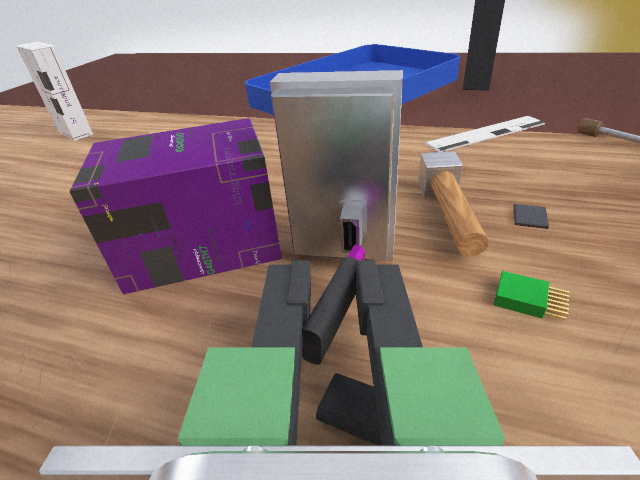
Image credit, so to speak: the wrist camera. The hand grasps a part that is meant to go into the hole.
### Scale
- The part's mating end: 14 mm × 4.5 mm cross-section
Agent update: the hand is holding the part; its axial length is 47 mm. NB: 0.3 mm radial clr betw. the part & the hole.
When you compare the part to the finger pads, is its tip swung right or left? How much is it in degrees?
23° right
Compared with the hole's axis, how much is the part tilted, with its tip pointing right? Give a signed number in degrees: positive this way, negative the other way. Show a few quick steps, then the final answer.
Tip at (359, 258)
30 mm back along its center line: (330, 310)
If it were straight, that would be at (349, 314)
The difference has a component of 18.6 px left
At about 2.9 px/mm, that's 18.6 / 2.9 = 6.4 mm
Its tail end leans asin(6.4 / 30) = 12° that way, so its tip points right
Final answer: 12
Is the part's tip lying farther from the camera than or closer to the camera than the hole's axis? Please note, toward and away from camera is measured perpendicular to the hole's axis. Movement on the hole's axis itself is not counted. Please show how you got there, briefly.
Tip at (359, 258), hole at (349, 236)
Gap along the axis ≈ 7.2 mm
Pushed straight in, it lands at (361, 247)
Its miss has a component of 8.5 px farther from the camera
Scale that way ≈ 1.91 px/mm
Offset = 8.5 / 1.91 = 4.5 mm
Final answer: Farther
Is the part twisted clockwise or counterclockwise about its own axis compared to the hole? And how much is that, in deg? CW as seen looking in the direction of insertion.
4° clockwise
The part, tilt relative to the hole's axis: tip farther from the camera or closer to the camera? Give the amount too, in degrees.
2° closer
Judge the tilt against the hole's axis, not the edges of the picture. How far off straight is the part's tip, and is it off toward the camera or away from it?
2°, toward the camera
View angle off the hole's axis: 37°
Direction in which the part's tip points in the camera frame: [0.40, -0.58, 0.71]
